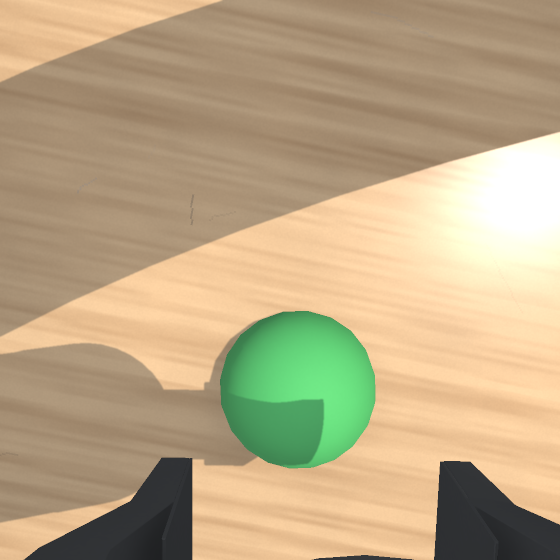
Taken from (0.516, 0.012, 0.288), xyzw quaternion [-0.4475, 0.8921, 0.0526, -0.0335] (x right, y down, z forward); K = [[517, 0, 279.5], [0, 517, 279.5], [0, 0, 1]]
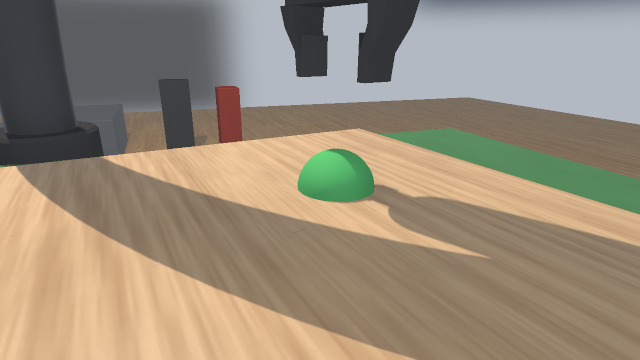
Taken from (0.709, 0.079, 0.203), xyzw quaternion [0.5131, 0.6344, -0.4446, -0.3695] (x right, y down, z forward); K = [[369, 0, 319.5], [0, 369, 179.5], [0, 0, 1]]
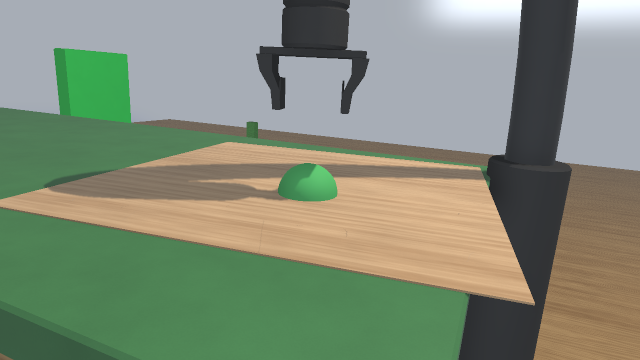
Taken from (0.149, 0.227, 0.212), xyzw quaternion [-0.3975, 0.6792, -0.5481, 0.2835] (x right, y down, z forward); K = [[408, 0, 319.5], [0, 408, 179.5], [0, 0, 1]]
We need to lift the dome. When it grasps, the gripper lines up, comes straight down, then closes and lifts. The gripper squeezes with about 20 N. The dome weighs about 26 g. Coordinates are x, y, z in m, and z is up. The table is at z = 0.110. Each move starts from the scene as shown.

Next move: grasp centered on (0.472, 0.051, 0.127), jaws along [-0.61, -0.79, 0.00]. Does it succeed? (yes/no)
no

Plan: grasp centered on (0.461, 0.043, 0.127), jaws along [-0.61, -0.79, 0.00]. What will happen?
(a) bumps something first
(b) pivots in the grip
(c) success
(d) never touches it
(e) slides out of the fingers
e

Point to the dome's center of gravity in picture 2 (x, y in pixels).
(336, 173)
